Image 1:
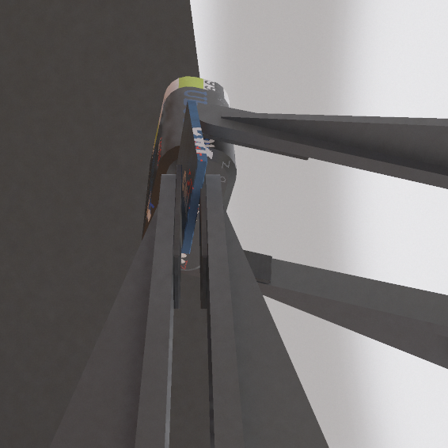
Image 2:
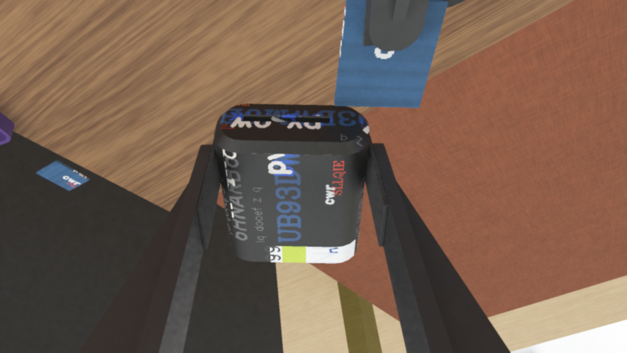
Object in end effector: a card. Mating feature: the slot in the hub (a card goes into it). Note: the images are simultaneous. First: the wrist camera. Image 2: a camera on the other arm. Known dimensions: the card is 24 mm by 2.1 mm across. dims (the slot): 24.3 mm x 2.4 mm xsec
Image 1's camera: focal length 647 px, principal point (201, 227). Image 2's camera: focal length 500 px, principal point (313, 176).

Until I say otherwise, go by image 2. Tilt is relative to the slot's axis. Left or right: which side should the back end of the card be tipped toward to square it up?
Left
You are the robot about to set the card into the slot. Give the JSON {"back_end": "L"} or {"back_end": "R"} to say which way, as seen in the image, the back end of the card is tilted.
{"back_end": "R"}
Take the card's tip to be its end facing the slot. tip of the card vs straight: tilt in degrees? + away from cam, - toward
+4°
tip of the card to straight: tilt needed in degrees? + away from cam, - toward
-4°
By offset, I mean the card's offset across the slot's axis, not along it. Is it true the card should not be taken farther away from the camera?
Yes
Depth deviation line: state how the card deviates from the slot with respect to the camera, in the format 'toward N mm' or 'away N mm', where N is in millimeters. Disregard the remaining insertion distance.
away 5 mm
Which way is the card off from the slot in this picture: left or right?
right
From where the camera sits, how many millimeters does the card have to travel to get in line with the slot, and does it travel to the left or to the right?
25 mm, to the left
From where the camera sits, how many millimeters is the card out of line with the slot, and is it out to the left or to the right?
25 mm, to the right
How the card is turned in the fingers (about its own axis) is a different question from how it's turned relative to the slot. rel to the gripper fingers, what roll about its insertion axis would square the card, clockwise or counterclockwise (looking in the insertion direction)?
counterclockwise
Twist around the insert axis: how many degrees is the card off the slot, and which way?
3°, counterclockwise
